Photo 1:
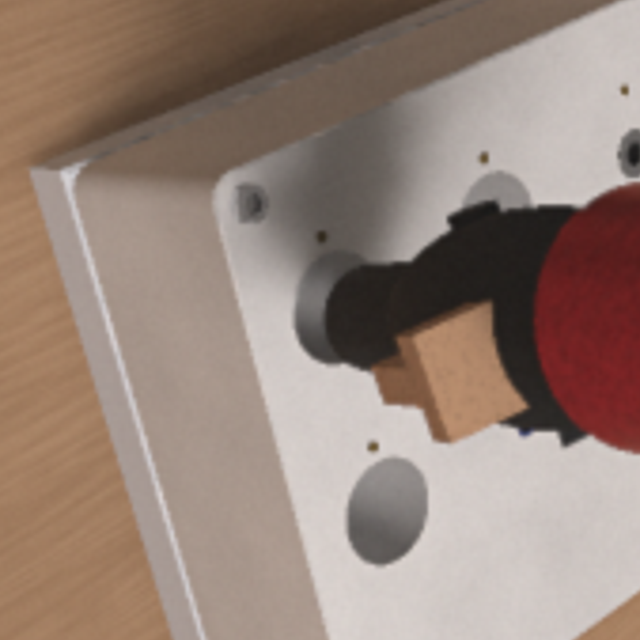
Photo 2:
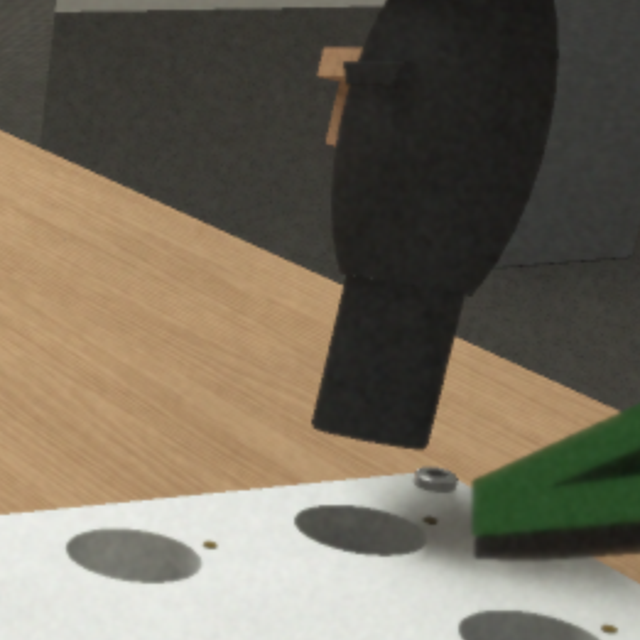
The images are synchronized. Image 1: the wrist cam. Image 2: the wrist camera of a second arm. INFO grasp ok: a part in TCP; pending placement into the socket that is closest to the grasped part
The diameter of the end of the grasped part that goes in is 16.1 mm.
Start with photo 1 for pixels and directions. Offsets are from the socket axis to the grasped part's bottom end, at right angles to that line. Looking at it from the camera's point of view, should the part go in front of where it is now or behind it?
behind
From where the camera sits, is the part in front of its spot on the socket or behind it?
in front
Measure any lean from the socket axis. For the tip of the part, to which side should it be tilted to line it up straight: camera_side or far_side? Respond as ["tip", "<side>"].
["tip", "camera_side"]
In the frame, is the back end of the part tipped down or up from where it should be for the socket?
up
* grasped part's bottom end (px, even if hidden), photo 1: x=370, y=318
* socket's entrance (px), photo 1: x=338, y=307
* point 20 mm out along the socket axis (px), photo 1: x=428, y=323
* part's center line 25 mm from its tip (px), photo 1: x=459, y=318
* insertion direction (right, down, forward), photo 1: [-0.54, -0.12, 0.83]
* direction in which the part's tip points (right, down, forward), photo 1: [-0.32, 0.00, 0.95]
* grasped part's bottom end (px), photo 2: x=368, y=438
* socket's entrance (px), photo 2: x=360, y=529
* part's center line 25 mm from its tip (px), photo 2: x=411, y=259
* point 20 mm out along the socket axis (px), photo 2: x=387, y=395
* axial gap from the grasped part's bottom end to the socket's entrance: 12.1 mm
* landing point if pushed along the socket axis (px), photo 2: x=352, y=518
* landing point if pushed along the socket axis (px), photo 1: x=318, y=309
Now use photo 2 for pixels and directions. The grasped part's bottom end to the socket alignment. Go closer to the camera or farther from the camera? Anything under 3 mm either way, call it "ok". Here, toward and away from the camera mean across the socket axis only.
closer
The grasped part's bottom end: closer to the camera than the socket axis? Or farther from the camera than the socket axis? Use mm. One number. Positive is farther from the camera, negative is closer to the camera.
3.9
